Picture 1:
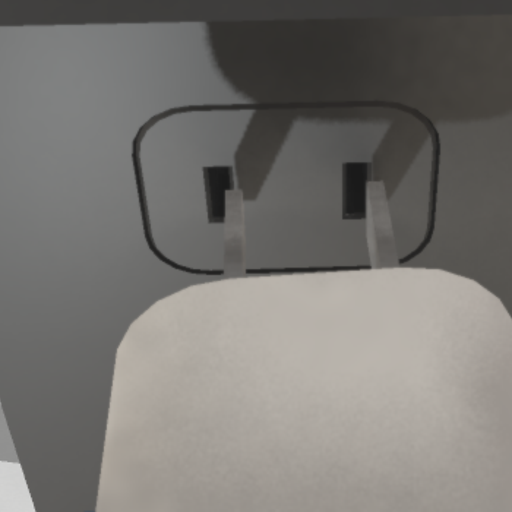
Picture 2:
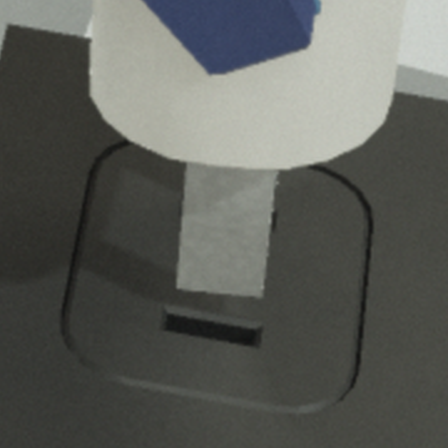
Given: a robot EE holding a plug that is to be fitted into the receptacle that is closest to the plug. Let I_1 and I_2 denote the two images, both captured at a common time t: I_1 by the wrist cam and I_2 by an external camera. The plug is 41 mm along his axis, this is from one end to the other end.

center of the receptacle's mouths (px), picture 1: (288, 193)
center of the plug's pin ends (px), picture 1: (305, 209)
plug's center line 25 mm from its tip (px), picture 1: (325, 448)
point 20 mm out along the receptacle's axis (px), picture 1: (287, 384)
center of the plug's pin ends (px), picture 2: (227, 235)
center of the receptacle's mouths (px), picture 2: (220, 268)
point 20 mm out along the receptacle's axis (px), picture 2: (270, 66)
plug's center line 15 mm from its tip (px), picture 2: (243, 75)
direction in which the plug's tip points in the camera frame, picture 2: [0.05, 0.70, 0.71]
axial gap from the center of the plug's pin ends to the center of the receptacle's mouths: 2.0 mm
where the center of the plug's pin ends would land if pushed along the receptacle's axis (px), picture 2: (222, 254)
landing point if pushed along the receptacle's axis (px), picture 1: (305, 193)
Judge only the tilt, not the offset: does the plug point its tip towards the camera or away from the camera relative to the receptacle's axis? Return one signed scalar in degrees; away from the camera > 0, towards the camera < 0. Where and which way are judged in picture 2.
-2
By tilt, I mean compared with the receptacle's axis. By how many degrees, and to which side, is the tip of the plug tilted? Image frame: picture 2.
6° to the right
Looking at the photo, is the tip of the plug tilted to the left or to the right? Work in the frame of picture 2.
To the right.
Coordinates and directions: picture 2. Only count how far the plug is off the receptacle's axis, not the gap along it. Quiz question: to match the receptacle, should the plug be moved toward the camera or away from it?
Toward it
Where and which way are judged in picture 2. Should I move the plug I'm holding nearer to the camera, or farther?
I should move it nearer.
